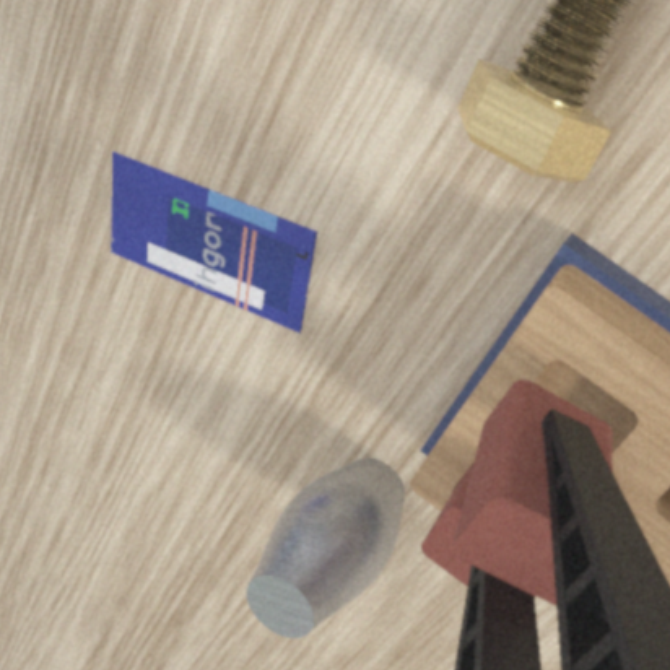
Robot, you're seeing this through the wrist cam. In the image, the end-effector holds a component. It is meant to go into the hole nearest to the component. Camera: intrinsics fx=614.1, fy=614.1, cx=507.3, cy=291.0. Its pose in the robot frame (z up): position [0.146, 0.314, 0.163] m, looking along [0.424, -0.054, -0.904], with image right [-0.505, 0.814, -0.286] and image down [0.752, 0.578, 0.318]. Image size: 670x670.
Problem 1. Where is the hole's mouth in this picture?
(576, 413)
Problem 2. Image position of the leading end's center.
(546, 429)
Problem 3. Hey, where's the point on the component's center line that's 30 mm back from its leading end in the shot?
(534, 536)
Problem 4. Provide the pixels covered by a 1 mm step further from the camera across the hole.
3.5
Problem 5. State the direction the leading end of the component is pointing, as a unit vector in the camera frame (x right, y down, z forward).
[0.13, -0.47, 0.87]
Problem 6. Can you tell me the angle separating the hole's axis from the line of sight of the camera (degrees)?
32°
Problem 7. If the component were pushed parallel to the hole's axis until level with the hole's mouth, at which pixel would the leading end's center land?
(558, 401)
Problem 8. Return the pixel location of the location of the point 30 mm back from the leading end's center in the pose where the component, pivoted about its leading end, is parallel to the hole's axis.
(509, 514)
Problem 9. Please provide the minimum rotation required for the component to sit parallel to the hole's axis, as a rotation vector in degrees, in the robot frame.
[12, -3, 0]
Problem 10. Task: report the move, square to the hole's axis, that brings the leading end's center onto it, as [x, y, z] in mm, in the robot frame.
[-0.1, 5.3, 0.0]
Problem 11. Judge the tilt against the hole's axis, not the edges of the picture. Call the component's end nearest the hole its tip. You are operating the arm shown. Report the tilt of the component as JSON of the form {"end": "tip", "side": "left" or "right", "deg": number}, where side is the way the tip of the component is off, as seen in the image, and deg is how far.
{"end": "tip", "side": "left", "deg": 11}
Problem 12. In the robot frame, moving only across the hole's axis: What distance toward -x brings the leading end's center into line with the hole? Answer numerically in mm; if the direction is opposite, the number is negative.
0.1
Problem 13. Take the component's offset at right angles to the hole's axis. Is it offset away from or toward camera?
Toward
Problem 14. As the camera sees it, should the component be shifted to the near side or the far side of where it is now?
the far side
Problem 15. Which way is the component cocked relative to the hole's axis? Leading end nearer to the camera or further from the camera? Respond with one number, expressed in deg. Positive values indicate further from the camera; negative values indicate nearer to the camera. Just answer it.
-6
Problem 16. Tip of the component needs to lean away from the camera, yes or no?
Yes
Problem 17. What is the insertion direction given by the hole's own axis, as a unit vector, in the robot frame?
[0.00, 0.00, -1.00]
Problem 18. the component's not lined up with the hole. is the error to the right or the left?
to the left
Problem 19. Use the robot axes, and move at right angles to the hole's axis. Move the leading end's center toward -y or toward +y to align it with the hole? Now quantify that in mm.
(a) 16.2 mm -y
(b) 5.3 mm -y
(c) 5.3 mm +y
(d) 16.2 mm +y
c
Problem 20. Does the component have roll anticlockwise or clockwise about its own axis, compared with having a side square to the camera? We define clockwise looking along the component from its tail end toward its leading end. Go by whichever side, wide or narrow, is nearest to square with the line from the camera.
Clockwise
